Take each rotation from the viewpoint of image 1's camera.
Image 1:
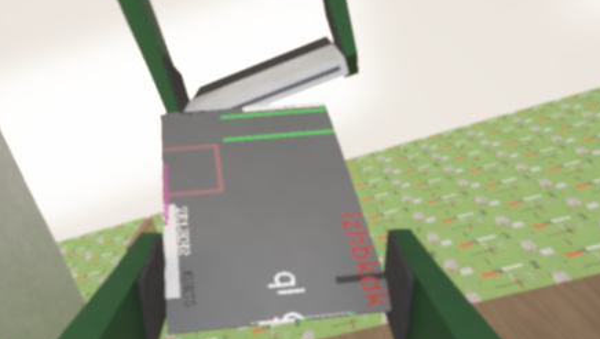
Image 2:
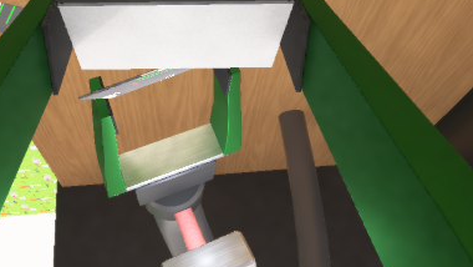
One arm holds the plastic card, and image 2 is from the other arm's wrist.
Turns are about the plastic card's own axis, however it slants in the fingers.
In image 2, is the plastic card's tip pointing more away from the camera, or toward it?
toward
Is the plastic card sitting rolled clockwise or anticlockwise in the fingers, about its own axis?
clockwise
